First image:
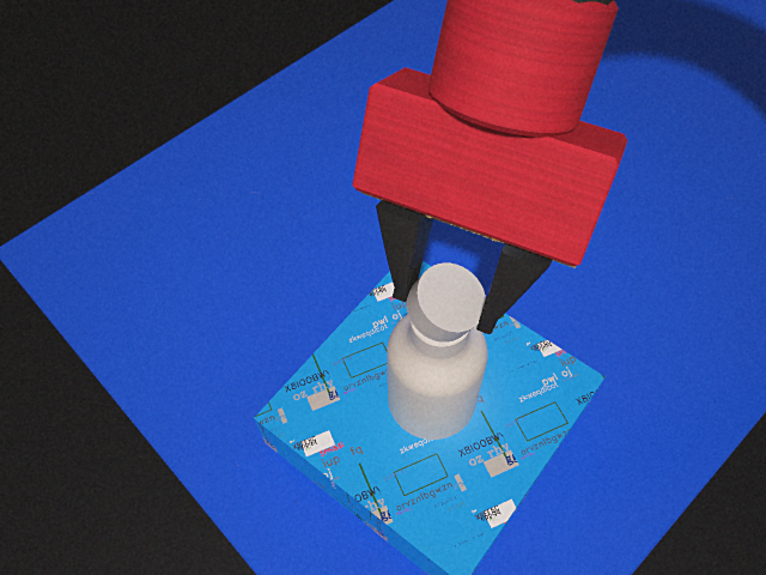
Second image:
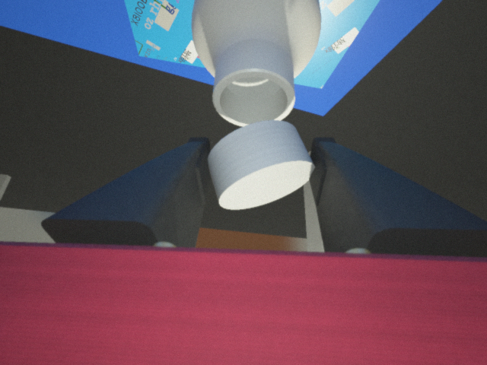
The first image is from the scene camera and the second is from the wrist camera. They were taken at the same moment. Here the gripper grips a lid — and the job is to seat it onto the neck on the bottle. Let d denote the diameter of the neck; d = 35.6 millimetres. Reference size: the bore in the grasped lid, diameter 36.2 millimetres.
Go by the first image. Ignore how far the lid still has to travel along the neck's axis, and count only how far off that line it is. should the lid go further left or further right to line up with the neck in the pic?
further right
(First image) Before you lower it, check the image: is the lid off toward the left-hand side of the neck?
Yes
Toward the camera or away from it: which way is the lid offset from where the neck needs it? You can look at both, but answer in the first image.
Toward
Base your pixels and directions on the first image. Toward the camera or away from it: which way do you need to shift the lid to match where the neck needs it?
Away
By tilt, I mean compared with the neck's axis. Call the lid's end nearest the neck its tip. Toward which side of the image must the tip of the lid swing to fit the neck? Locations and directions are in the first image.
Right
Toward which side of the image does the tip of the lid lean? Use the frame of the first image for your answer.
Left
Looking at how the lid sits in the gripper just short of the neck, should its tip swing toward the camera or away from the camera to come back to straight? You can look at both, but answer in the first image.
Its tip should swing 6° toward the camera.
